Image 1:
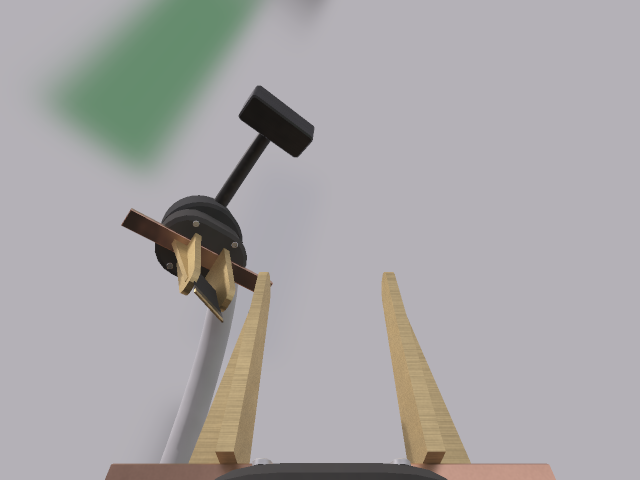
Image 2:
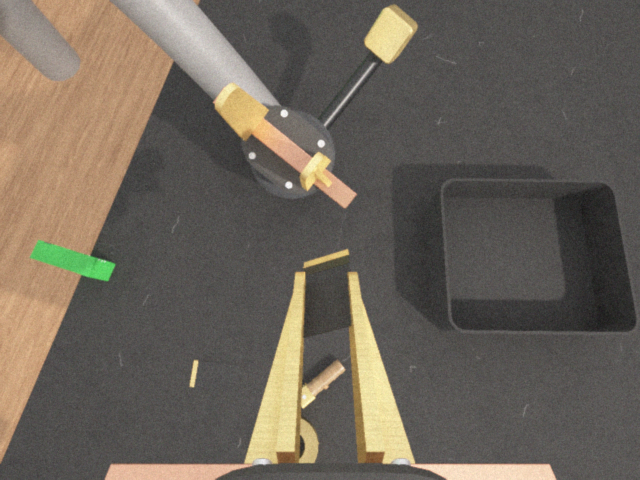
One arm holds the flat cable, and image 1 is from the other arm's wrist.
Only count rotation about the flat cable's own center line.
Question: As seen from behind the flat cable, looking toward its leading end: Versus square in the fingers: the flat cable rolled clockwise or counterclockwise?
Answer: Counterclockwise
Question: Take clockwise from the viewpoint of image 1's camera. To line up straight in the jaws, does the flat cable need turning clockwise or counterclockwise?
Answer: Counterclockwise
